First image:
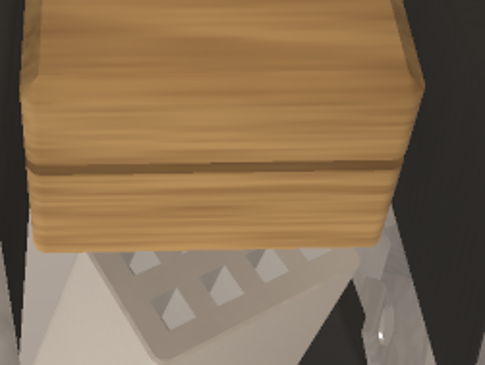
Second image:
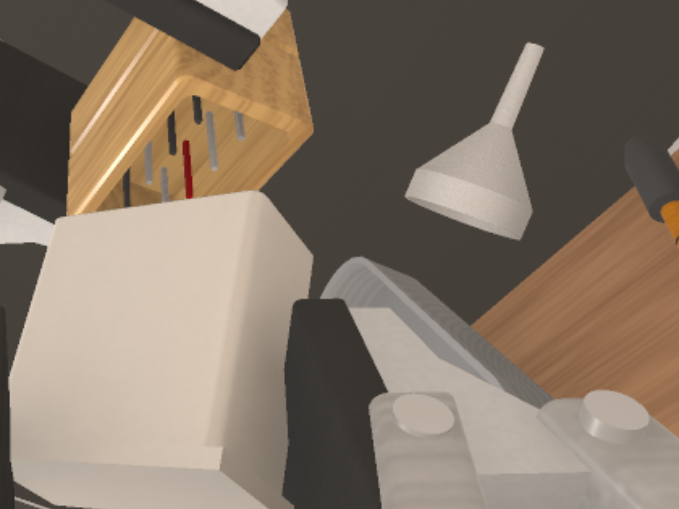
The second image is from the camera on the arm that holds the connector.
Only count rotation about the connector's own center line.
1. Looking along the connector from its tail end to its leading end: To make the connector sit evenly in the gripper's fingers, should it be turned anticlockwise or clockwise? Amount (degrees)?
35.4° clockwise
